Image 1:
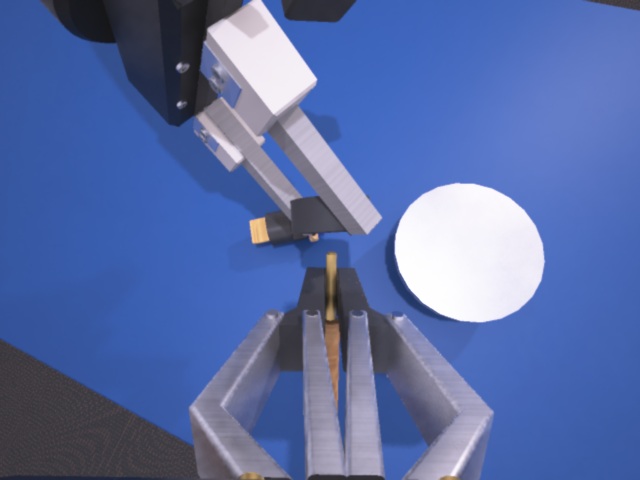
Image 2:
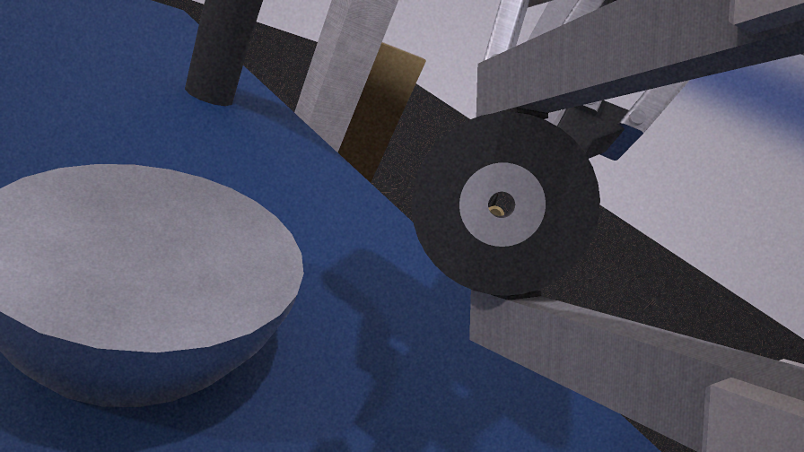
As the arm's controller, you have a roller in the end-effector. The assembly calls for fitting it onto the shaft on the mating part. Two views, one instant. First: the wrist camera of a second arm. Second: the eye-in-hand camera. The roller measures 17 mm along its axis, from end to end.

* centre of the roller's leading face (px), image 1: (331, 232)
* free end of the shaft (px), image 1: (331, 252)
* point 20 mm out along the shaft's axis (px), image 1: (332, 214)
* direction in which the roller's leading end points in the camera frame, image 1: [0.06, 1.00, 0.03]
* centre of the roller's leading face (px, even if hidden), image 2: (499, 204)
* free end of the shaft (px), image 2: (494, 214)
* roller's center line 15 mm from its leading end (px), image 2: (501, 204)
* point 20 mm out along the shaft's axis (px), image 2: (496, 203)
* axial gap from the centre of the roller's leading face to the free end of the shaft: 11 mm
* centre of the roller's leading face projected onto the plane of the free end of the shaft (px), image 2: (498, 210)
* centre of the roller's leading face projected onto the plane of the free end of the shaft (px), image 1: (331, 252)
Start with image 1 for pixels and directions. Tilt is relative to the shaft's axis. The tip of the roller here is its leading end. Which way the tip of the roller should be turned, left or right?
It should be turned to the left.
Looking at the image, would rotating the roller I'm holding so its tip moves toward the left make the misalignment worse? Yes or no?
No
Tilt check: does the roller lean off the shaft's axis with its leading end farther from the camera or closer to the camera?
closer
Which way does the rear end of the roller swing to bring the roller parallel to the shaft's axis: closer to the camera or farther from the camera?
closer
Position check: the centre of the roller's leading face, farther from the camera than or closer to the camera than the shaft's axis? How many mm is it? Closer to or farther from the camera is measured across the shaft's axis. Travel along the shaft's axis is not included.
closer, 1 mm
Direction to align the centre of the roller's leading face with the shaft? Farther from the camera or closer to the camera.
farther
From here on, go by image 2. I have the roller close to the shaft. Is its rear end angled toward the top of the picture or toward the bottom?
Bottom
